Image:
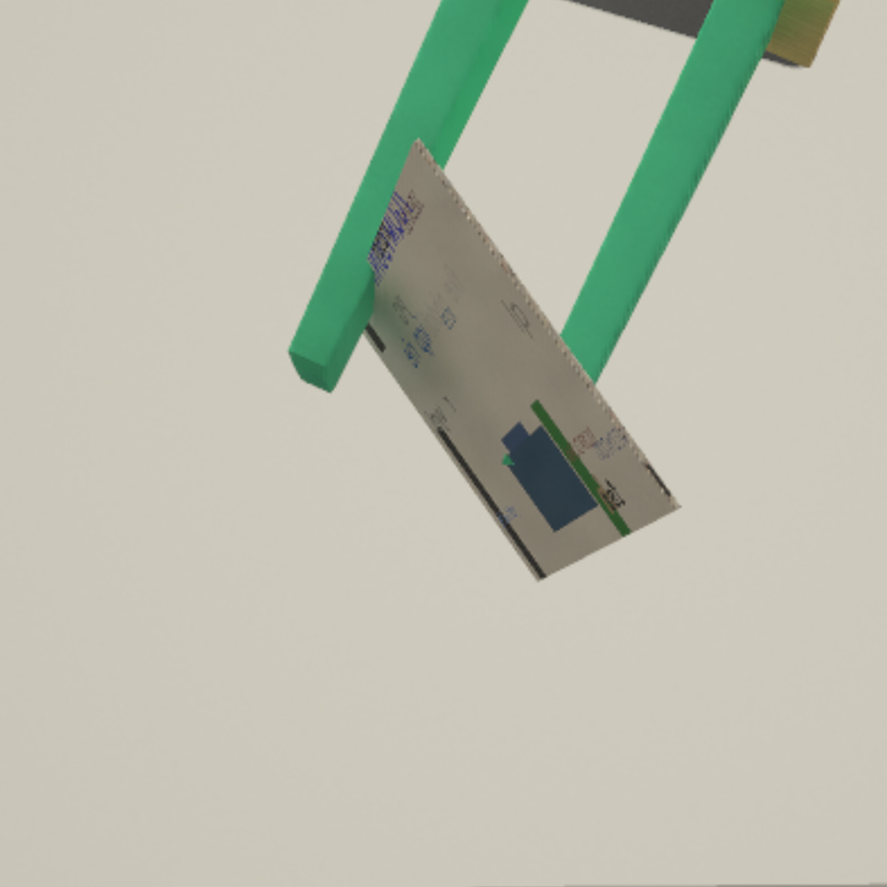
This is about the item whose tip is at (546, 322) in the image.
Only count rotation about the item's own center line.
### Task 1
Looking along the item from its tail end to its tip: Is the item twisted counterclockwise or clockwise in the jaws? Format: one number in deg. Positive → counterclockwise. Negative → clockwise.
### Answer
29
